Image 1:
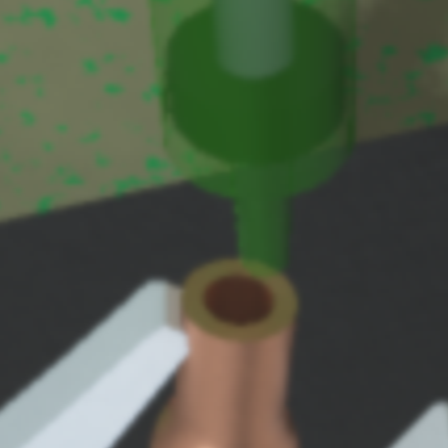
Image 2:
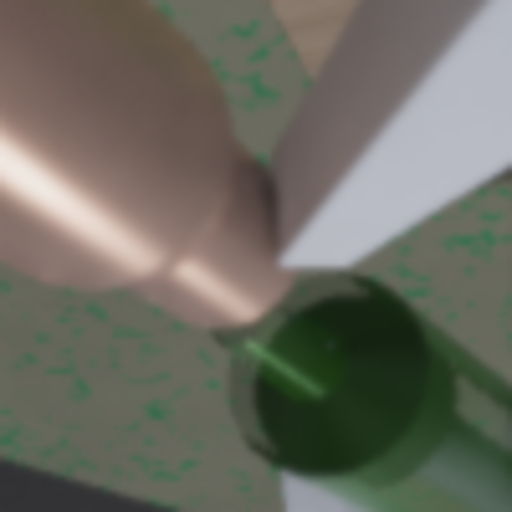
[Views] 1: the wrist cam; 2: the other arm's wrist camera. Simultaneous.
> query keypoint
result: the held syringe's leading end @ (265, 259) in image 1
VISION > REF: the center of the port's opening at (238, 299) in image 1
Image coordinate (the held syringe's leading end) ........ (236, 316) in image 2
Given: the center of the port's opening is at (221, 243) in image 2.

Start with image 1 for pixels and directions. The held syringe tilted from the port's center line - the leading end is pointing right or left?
right

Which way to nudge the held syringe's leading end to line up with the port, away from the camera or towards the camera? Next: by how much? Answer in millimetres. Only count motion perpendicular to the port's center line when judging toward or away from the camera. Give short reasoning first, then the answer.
Image 1: leading end at (265, 259), port at (238, 299)
Image 2: leading end at (236, 316), port at (221, 243)
Let g be the gap along the axis, d the offset away from image 1's camera, and s the offset to the right in image 1
s ≈ 2.2 mm
In image 1 it looks 4.0 mm out along the axis: 0.72 g + 0.7 d - 0.01 s = 4.0
In image 2 it looks 4.0 mm out along the axis: 0.4 g - 0.68 d - 0.62 s = 4.0
Solving: g = 8.4 mm, d = -2.9 mm
Final answer: away, 2.9 mm

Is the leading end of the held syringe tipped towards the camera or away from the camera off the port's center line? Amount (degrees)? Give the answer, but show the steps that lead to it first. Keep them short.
If it were straight, the held syringe would be seen about 47° from end-on
It's seen about 42° from end-on
Its back end leans 47 - 42 = 5° towards the camera, so its leading end points away from the camera
Final answer: away, 5°
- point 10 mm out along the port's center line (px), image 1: (245, 224)
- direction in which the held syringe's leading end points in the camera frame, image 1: [0.08, 0.76, 0.64]
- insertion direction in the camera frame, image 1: [-0.04, 0.81, 0.58]
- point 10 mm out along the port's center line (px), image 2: (266, 276)
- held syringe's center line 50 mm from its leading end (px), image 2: (462, 461)
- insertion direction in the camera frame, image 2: [-0.47, -0.17, -0.86]
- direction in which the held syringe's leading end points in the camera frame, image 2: [-0.56, -0.24, -0.79]
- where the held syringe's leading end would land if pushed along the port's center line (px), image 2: (196, 291)
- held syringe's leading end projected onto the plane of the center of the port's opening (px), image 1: (258, 322)

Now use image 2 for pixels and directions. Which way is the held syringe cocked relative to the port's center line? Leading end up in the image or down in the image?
up

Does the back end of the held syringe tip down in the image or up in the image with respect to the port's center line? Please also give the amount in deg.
down, 5°

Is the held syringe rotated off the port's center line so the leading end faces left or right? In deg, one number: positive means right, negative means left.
-6

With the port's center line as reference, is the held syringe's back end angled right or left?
right
